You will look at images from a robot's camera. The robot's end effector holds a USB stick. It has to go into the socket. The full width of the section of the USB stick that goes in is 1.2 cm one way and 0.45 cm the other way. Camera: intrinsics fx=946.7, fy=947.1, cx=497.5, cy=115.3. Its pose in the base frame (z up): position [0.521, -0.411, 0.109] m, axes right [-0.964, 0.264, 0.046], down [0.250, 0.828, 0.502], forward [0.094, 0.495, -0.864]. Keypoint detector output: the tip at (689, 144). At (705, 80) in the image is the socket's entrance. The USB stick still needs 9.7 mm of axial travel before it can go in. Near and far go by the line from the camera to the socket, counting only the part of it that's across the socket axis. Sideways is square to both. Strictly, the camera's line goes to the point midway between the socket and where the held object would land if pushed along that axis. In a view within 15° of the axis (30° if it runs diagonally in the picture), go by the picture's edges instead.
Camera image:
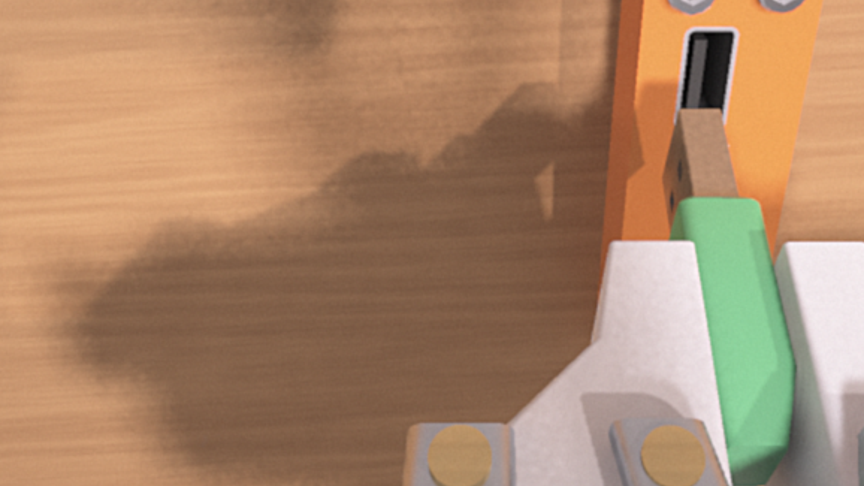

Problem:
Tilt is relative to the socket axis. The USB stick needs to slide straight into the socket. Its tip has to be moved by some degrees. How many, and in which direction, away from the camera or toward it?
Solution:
16 degrees, away from the camera.
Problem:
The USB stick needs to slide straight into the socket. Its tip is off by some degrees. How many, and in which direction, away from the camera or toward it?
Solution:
16 degrees, toward the camera.
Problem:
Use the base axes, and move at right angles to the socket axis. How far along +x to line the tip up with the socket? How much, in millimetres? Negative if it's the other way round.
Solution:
-4.3
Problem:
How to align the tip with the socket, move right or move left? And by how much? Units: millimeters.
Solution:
right, 4.5 mm
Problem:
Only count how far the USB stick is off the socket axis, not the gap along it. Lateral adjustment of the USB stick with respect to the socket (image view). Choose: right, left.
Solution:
Right
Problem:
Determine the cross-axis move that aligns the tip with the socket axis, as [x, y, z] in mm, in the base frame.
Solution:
[-4.3, -1.5, 0.0]
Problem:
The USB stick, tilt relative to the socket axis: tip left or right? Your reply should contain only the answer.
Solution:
right
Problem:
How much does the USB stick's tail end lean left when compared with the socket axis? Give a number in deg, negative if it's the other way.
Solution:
+10
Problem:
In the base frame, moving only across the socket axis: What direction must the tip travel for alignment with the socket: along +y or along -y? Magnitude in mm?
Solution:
-y, 1.5 mm
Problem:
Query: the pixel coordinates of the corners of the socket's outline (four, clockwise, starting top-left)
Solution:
(689, 30), (735, 30), (721, 127), (677, 128)
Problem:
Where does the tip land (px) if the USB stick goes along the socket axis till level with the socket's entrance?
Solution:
(671, 100)
